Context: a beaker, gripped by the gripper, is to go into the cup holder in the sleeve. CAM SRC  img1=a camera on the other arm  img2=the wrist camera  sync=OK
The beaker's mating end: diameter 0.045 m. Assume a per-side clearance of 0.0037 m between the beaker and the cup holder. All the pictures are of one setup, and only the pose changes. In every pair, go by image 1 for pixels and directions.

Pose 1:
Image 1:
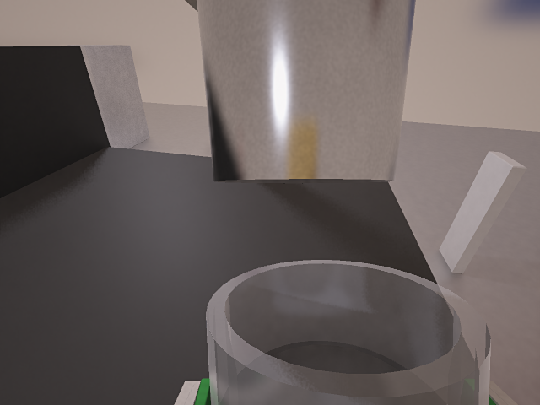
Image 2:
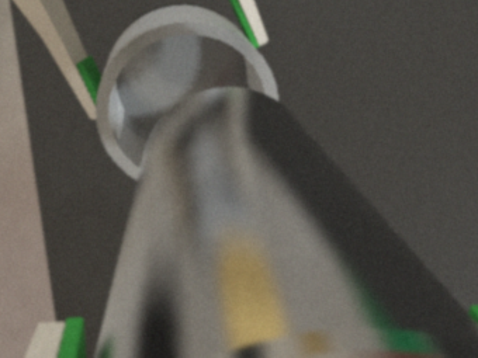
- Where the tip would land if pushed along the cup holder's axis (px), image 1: x=303, y=287
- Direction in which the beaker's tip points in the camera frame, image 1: [0.00, 1.00, 0.06]

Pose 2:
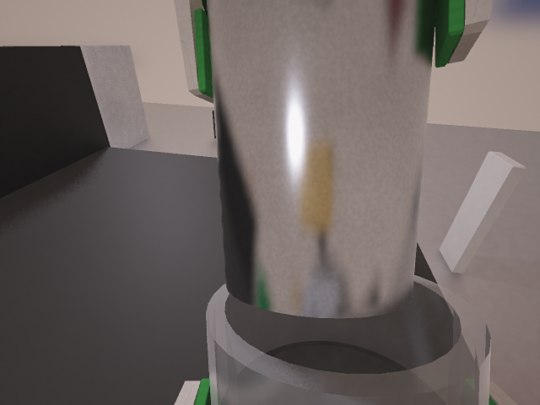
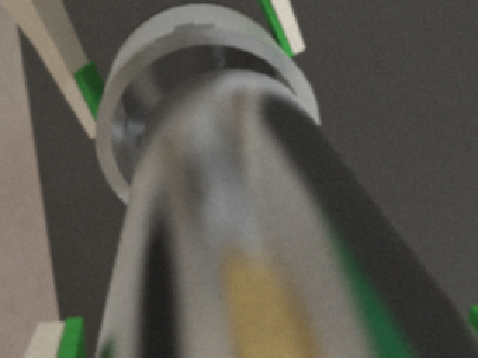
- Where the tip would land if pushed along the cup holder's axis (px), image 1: x=313, y=292
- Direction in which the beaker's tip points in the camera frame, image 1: [-0.01, 1.00, -0.03]

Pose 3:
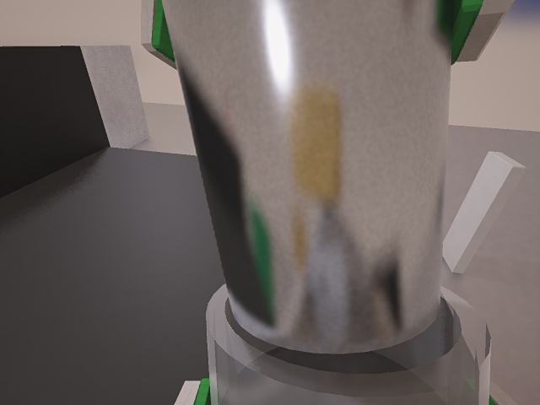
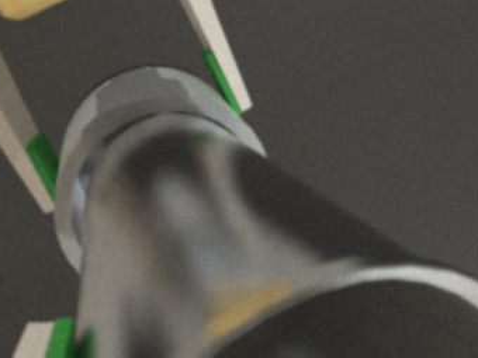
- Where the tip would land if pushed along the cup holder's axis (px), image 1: x=326, y=302
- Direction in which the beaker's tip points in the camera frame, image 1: [0.12, 0.99, 0.10]

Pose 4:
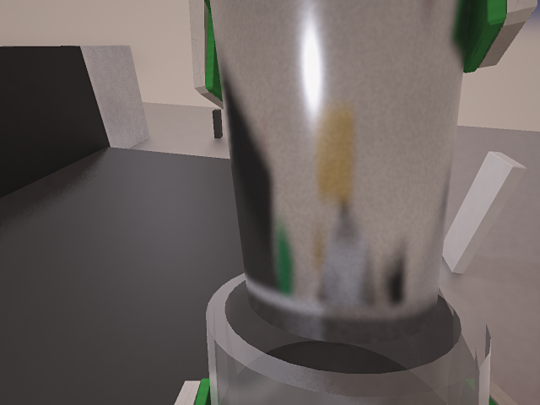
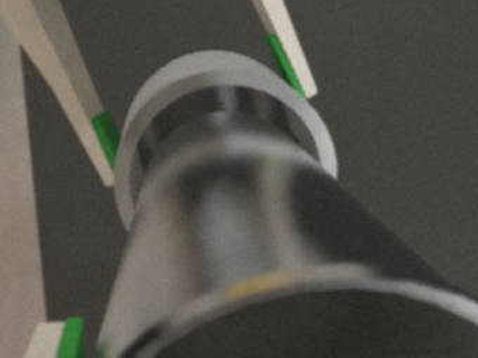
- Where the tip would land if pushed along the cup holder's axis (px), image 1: x=333, y=290
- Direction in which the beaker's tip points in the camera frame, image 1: [0.04, 1.00, 0.08]

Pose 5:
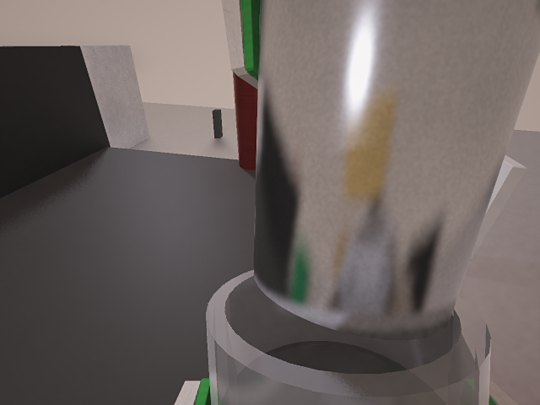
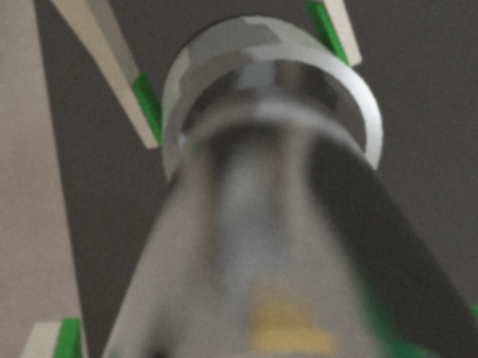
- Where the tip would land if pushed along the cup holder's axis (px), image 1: x=342, y=294
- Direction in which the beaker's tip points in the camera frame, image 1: [-0.11, 0.98, 0.13]
